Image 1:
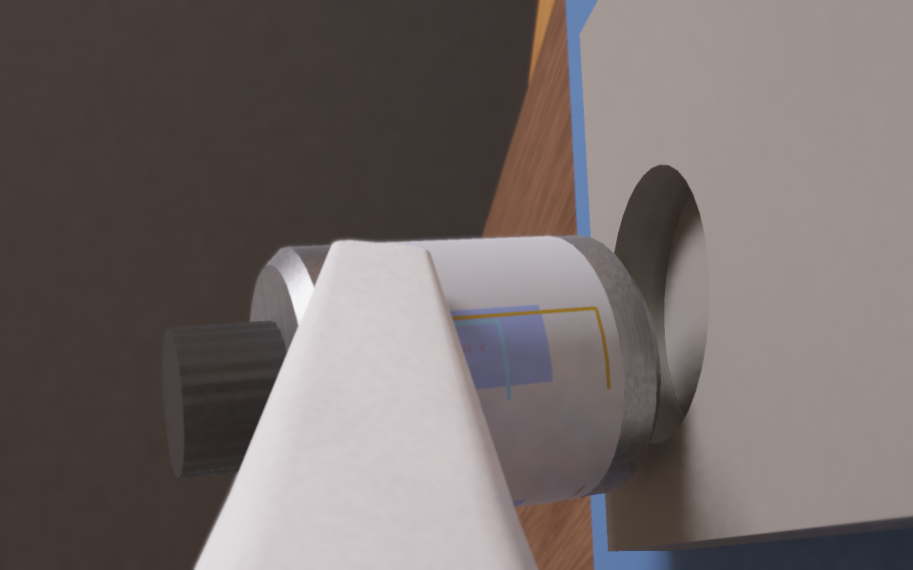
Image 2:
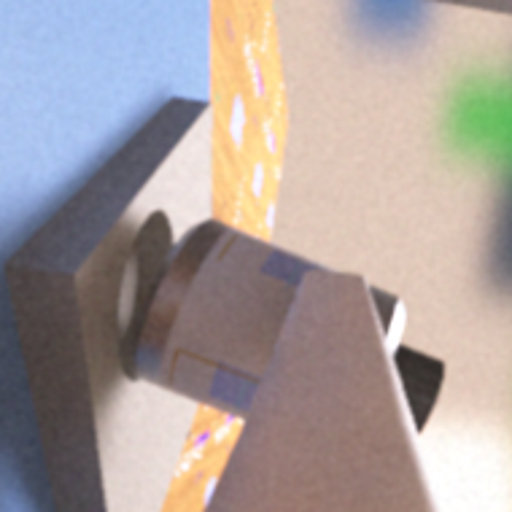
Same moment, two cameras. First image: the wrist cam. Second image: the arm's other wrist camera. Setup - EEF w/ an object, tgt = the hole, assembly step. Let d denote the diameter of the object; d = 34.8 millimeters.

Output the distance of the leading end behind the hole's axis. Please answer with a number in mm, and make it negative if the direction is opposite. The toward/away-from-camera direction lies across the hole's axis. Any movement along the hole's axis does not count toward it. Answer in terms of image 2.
-9.1

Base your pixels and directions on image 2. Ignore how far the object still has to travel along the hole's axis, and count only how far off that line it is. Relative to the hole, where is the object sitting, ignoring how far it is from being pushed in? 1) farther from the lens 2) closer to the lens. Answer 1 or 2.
2

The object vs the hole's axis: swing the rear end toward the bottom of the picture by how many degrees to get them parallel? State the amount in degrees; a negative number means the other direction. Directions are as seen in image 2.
-14.9

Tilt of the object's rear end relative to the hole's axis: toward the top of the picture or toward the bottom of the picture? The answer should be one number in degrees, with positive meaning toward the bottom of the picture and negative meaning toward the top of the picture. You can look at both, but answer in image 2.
+14.9

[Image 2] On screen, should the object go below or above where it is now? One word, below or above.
below
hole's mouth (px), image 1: (652, 303)
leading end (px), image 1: (595, 362)
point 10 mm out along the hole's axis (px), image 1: (580, 301)
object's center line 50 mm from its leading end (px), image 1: (225, 398)
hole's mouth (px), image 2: (150, 295)
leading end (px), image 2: (170, 294)
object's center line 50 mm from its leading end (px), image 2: (400, 389)
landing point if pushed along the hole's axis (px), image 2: (137, 290)
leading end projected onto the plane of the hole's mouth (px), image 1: (640, 363)

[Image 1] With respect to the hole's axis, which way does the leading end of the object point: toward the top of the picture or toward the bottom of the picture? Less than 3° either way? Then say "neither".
up

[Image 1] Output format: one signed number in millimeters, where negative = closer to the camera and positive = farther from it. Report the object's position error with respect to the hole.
4.1
